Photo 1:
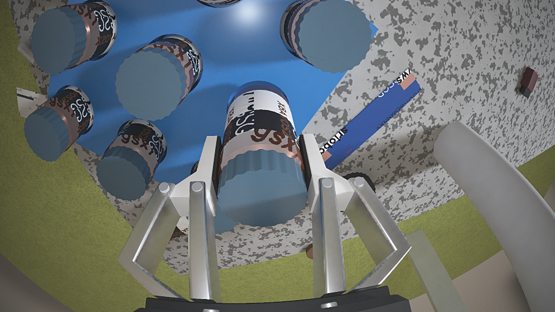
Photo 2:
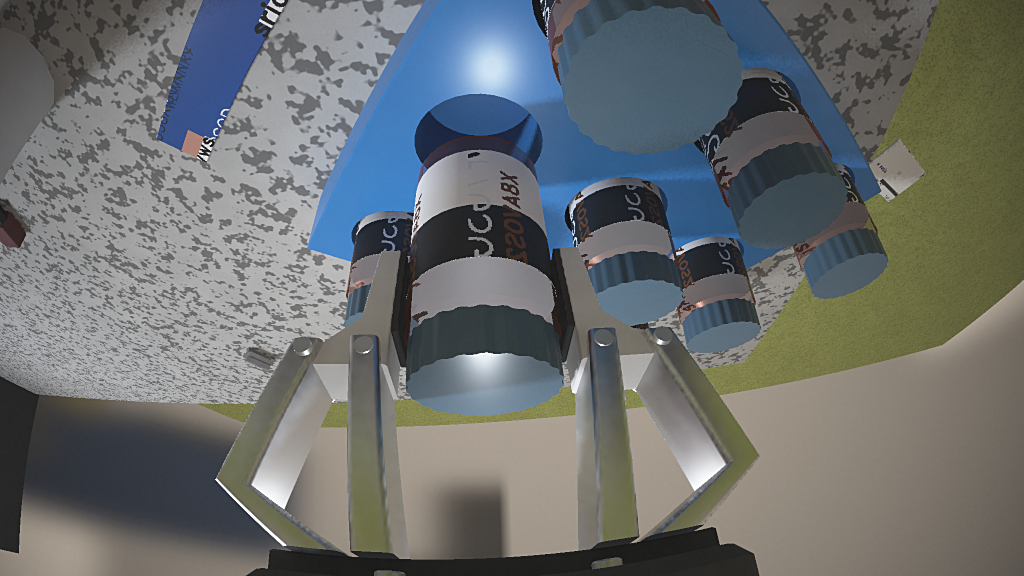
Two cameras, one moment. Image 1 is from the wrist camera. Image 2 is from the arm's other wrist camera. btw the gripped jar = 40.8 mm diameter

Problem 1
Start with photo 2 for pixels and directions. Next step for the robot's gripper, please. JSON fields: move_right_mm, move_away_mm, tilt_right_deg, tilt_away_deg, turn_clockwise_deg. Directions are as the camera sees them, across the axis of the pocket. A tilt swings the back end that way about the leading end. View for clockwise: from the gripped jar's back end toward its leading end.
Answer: {"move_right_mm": 0.0, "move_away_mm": -5.0, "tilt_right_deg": -2, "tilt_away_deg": 6, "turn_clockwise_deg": 0}
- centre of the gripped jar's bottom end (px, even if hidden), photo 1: [259, 111]
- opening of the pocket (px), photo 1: [258, 110]
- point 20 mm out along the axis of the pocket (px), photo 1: [259, 123]
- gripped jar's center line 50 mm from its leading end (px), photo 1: [260, 161]
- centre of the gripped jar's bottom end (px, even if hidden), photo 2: [477, 180]
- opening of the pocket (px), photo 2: [478, 145]
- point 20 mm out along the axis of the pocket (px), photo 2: [477, 186]
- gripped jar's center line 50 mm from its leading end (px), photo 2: [481, 300]
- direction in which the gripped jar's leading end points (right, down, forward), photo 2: [-0.08, -0.81, 0.58]
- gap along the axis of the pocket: 13 mm
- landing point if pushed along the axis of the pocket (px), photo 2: [478, 155]
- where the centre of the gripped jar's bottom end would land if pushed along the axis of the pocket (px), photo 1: [258, 104]
